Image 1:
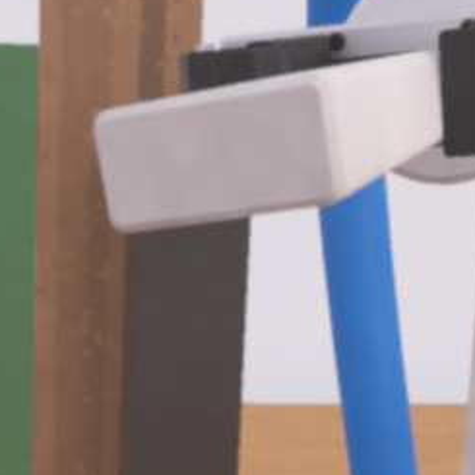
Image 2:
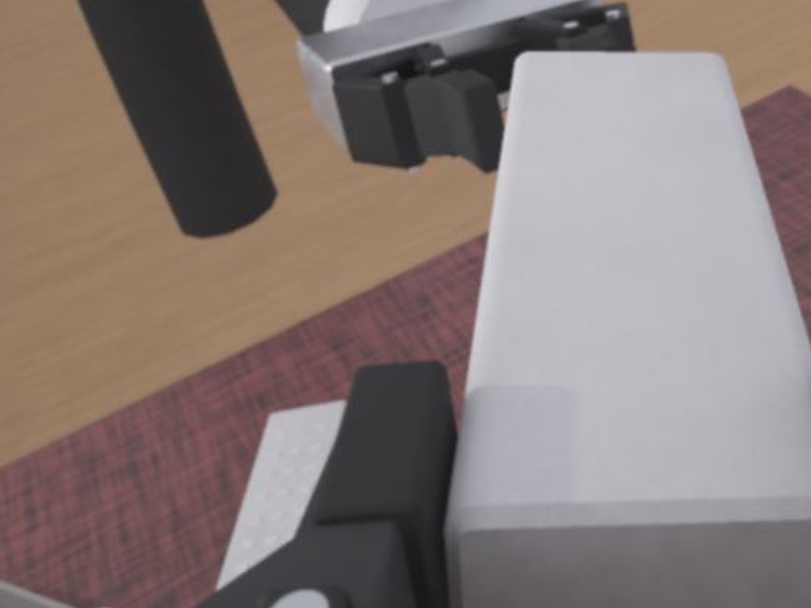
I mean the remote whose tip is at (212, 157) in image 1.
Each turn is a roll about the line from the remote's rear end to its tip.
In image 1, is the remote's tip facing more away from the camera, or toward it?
toward
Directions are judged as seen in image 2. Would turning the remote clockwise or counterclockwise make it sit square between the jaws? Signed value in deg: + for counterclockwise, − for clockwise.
5
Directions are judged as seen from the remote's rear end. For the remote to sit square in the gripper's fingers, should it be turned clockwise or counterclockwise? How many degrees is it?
counterclockwise, 5°
